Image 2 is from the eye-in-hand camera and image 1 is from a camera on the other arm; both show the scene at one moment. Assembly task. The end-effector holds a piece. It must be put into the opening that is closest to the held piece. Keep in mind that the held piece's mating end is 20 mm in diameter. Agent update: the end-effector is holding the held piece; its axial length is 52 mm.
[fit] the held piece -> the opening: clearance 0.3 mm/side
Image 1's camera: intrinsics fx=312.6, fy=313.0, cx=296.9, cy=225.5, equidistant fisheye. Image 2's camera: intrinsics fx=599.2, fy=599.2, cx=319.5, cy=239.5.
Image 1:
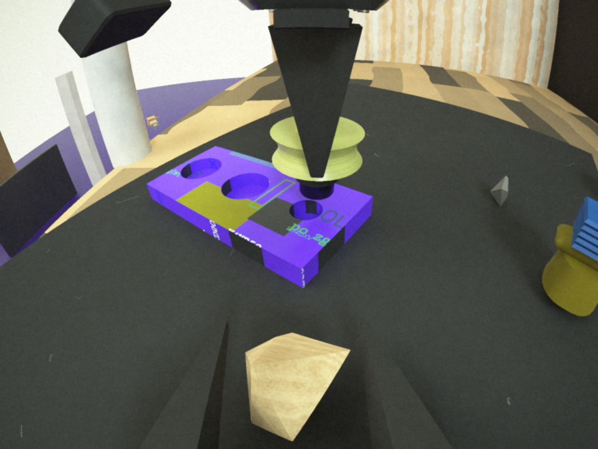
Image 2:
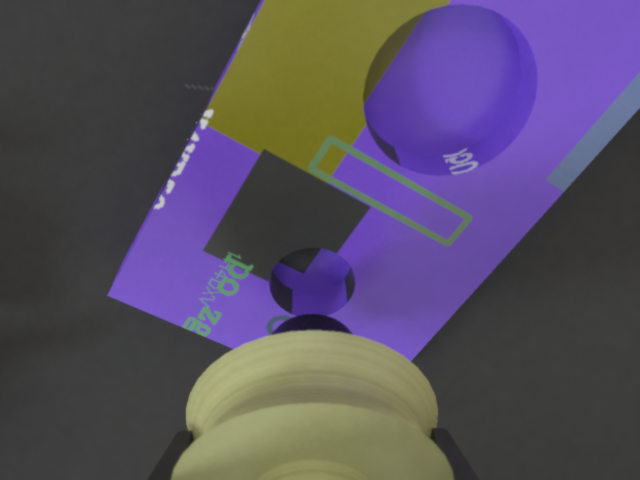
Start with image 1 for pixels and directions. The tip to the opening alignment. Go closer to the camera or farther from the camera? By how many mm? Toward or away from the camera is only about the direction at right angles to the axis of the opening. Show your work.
Image 1: tip at [316, 190], opening at [306, 209]
Image 2: tip at [311, 345], opening at [312, 284]
Let g be the gap along the axis, d the offset away from image 1's camera, and s the offset to the right in image 1
s ≈ 6.8 mm
In image 1 it looks 10.7 mm out along the axis: 0.81 g + 0.59 d - 0.01 s = 10.7
In image 2 it looks -0.6 mm across the axis (right is positive): 1.0 d + 0.07 s = -0.6
Solving: g = 14.1 mm, d = -1.1 mm
=> Farther, 1.1 mm
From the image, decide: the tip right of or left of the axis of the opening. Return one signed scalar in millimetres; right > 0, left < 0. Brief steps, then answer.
Tip at [316, 190], opening at [306, 209]
Gap along the axis ≈ 14.2 mm
Pushed straight in, it lands at [317, 210]
Its miss has a component of 11.1 px right
Scale that way ≈ 1.65 px/mm
Offset = 11.1 / 1.65 = 6.7 mm
=> +6.7
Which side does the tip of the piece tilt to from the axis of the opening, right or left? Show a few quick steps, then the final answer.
Tip at [316, 190]
10 mm back along its center line: [316, 175]
If it were straight, that would be at [316, 175]
The difference has a component of 0.7 px right
At about 1.79 px/mm, that's 0.7 / 1.79 = 0.4 mm
Its rear end leans asin(0.4 / 10) = 2° that way, so its tip points left
=> Left
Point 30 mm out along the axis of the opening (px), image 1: [303, 165]
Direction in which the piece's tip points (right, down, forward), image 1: [0.02, 0.76, 0.65]
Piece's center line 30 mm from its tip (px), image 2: [312, 461]
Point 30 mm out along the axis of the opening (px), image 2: [315, 373]
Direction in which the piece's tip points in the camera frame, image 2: [-0.02, -0.55, 0.83]
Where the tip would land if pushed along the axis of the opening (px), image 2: [310, 307]
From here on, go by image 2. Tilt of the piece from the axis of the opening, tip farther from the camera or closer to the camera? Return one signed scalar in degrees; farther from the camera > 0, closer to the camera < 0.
-2
